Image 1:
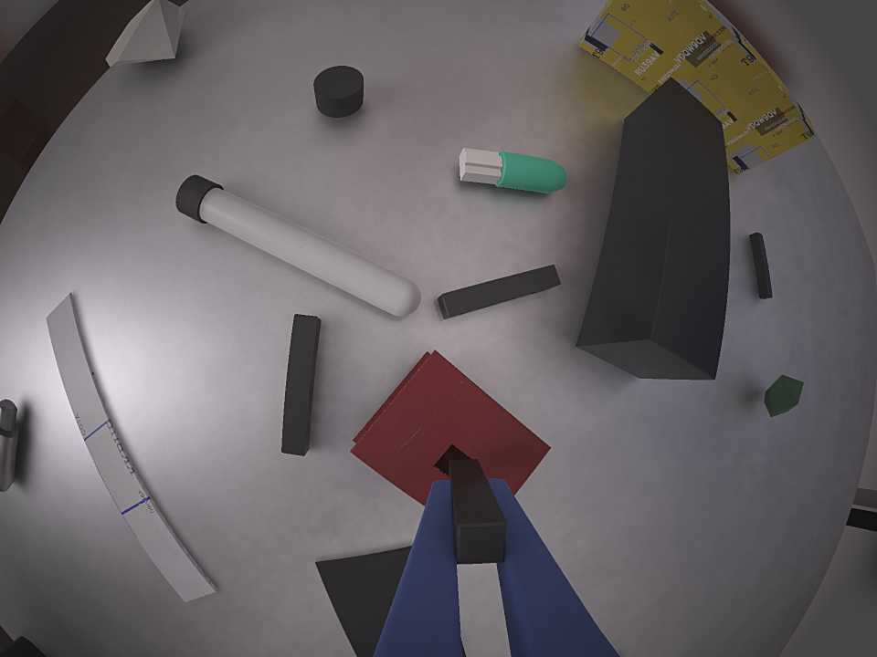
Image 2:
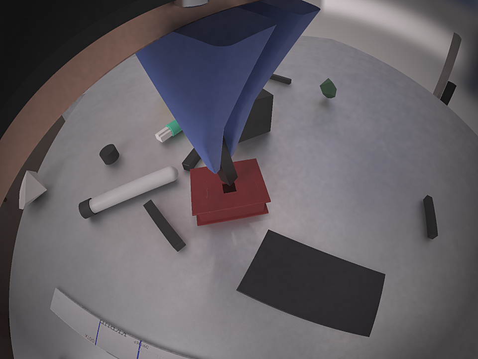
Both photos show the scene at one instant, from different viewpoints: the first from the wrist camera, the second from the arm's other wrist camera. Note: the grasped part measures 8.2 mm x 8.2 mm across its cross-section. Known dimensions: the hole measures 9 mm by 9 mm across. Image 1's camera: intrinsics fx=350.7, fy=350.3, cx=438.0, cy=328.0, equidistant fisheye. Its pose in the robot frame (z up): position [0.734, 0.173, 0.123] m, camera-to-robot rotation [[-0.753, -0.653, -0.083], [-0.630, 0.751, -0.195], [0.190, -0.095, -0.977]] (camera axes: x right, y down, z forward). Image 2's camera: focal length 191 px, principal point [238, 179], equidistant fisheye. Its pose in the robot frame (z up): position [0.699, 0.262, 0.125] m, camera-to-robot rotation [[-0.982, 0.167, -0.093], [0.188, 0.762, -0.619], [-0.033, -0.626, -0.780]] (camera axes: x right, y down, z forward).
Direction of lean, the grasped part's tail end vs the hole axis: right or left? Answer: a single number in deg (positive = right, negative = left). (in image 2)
-9
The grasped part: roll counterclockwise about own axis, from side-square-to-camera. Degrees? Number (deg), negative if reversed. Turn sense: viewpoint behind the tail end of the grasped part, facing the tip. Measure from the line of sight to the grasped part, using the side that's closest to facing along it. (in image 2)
30
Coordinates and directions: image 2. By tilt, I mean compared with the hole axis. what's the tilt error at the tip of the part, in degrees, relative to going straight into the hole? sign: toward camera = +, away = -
-6°
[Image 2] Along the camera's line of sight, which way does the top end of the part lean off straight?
Toward the camera
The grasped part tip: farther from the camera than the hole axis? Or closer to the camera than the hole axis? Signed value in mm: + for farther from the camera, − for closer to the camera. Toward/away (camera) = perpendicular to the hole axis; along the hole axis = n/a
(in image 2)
0.3
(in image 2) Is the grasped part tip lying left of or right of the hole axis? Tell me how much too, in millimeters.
right, 0.9 mm
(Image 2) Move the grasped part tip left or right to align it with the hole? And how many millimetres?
left, 0.9 mm
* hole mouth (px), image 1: [453, 463]
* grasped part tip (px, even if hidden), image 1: [463, 472]
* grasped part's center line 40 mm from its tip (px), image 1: [477, 528]
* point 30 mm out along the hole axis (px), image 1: [482, 496]
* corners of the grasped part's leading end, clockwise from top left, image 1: [450, 460], [475, 460], [475, 483], [450, 483]
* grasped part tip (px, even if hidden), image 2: [229, 179]
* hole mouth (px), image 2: [229, 187]
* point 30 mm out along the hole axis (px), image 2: [225, 156]
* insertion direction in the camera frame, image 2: [0.03, 0.63, 0.78]
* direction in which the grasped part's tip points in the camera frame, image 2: [0.18, 0.51, 0.84]
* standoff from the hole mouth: 8.5 mm
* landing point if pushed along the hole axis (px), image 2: [230, 186]
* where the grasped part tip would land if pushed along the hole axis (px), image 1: [456, 464]
